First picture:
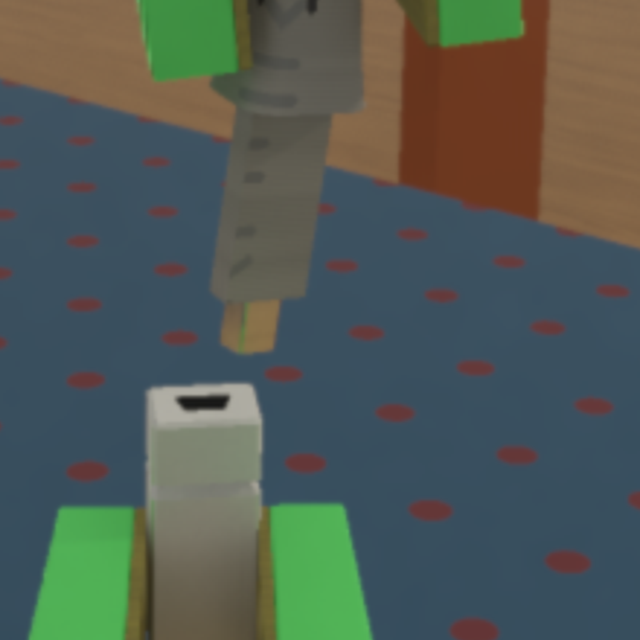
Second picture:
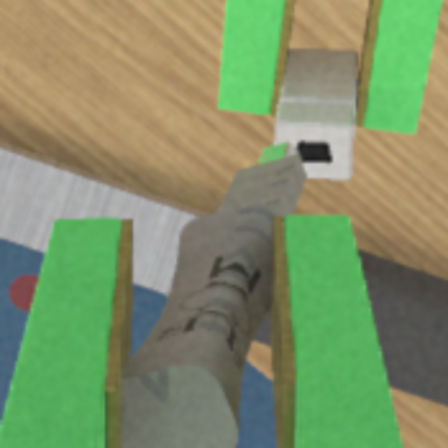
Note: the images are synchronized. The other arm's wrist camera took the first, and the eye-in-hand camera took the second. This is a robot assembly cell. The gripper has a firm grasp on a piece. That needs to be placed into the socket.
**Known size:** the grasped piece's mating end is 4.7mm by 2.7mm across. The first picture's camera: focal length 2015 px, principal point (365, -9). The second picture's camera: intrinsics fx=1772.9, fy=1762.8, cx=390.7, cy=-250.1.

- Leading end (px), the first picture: (249, 346)
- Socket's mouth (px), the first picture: (203, 402)
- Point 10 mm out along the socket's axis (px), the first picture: (205, 295)
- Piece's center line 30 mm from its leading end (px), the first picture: (300, 6)
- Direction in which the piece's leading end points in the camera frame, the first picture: [-0.15, 0.96, 0.23]
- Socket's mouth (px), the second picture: (313, 152)
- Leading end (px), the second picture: (280, 154)
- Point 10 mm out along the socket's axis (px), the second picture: (308, 191)
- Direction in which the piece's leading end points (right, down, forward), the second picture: [0.13, -0.23, 0.96]
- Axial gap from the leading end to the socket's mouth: 6.5 mm
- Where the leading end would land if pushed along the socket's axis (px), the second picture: (283, 129)
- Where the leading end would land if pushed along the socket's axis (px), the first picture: (248, 415)

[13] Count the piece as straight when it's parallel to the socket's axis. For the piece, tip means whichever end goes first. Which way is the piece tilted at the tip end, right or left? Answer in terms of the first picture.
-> Left

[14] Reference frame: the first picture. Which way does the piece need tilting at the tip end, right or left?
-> Right

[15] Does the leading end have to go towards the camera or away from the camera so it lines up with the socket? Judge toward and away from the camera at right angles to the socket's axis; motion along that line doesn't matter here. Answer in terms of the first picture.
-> Away

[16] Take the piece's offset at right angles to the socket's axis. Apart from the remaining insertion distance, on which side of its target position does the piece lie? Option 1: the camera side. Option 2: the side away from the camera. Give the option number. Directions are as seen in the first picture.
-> 1

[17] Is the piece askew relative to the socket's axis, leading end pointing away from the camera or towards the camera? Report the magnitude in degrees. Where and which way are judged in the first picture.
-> Towards, 1 degree

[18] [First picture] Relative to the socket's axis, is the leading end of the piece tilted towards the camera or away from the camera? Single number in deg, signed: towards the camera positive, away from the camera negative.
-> +1

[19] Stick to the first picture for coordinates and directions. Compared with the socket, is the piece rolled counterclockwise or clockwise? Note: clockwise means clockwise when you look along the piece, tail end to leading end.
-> Counterclockwise

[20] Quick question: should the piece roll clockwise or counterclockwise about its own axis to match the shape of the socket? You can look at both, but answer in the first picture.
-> Clockwise

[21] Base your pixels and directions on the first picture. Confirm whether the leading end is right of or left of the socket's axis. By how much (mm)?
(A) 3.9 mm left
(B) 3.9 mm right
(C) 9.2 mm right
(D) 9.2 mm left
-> B

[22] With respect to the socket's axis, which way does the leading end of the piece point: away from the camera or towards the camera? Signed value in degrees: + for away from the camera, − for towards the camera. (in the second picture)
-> -1

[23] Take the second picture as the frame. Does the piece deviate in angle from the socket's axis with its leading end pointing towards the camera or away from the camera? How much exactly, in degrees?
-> Towards, 1 degree
